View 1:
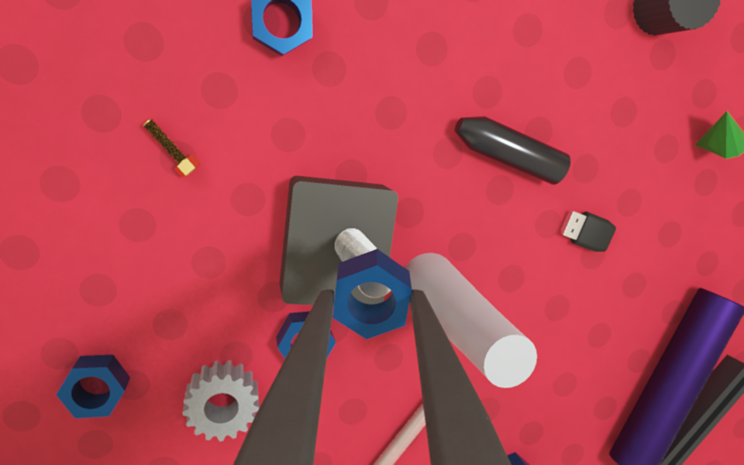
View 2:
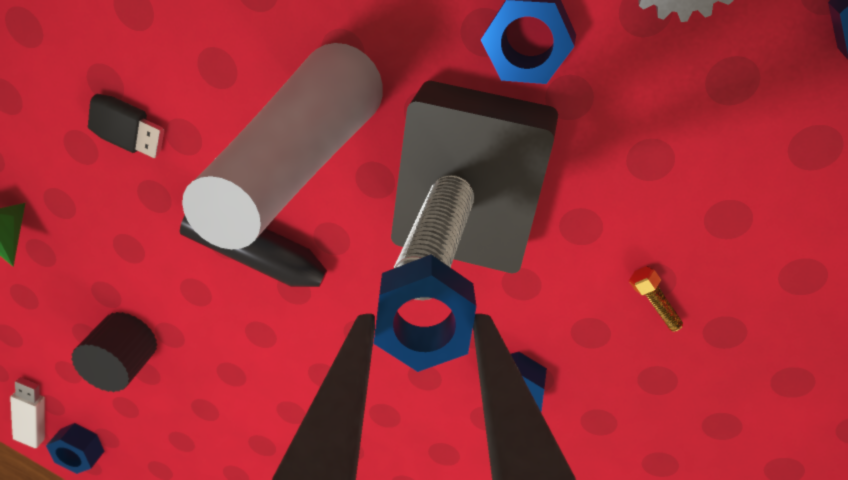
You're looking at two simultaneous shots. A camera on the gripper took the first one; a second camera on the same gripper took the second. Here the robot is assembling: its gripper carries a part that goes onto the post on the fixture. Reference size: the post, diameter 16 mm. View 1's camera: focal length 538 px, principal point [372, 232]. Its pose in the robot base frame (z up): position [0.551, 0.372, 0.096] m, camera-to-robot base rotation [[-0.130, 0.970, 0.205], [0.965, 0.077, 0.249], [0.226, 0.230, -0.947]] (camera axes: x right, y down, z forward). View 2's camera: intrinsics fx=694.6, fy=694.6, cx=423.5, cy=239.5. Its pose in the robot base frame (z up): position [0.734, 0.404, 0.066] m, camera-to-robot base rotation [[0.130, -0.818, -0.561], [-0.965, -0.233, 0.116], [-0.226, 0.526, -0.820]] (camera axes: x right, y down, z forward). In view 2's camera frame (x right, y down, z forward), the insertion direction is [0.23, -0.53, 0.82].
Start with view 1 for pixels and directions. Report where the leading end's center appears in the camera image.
[371, 284]

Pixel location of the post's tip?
[376, 279]

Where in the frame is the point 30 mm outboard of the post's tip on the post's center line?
[398, 307]

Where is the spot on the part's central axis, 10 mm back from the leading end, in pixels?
[371, 298]

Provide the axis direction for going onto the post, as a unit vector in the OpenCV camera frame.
[-0.23, -0.23, 0.95]

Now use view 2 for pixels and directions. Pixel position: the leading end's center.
[424, 300]

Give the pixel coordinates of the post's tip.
[417, 280]

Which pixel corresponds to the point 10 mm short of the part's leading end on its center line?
[424, 318]

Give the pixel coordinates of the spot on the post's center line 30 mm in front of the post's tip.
[390, 346]

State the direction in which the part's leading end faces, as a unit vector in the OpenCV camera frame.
[0.00, -0.39, 0.92]

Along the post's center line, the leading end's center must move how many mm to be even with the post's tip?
8.0 mm

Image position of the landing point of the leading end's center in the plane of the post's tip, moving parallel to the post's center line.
[430, 284]

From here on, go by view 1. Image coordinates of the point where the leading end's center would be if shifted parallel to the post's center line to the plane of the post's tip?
[366, 277]

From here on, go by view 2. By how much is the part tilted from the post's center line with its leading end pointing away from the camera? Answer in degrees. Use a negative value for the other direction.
13

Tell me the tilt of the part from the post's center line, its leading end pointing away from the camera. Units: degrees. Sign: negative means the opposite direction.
13

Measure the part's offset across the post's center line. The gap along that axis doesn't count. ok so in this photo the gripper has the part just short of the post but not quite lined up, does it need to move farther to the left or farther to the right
farther to the left

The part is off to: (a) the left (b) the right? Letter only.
b

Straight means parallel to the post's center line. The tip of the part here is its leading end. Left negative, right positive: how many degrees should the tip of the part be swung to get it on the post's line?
9°

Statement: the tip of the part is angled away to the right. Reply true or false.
false
